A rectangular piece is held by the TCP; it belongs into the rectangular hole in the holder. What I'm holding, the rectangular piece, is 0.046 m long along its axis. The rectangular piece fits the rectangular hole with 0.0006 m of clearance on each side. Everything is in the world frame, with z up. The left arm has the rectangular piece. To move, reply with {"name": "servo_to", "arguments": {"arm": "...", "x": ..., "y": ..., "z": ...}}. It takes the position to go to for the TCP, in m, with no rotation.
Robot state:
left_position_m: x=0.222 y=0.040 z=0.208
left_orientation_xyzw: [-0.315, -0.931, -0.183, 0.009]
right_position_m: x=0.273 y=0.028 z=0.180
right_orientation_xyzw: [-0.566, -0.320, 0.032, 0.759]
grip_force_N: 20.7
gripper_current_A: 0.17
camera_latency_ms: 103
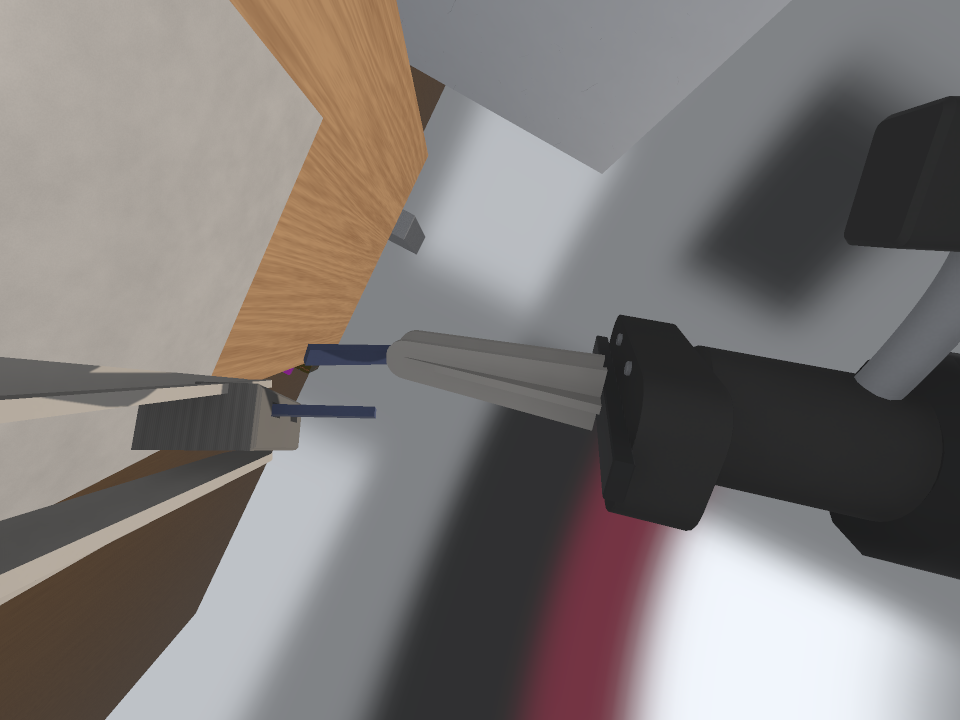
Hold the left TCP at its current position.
{"name": "servo_to", "arguments": {"arm": "left", "x": 0.222, "y": 0.040, "z": 0.208}}
